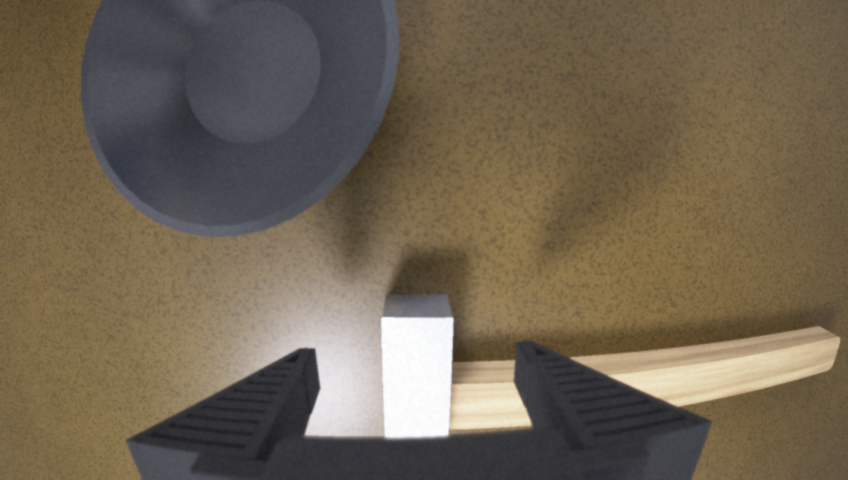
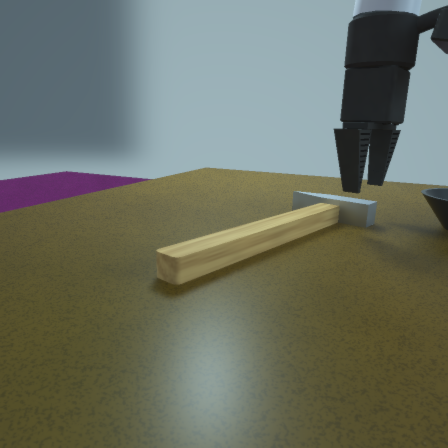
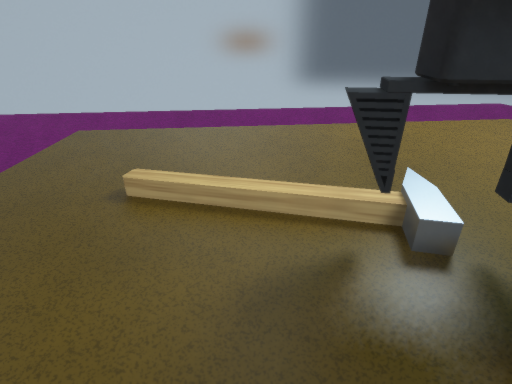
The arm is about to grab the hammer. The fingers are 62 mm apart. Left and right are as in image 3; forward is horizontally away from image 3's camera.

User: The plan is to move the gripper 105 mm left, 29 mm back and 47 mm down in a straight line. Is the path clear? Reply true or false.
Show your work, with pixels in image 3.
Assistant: Path of the gripper's tip: (442, 192) to (267, 287)
Height above the table: 37 mm to -10 mm
After 34 mm, a finger hits the hammer at (449, 221).
Answer: false
